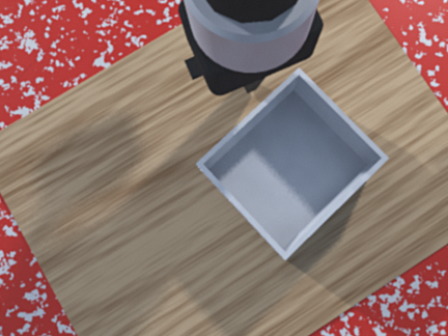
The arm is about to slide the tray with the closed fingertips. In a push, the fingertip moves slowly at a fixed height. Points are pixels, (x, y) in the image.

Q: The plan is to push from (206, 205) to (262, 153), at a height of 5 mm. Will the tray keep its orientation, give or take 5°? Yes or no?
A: No
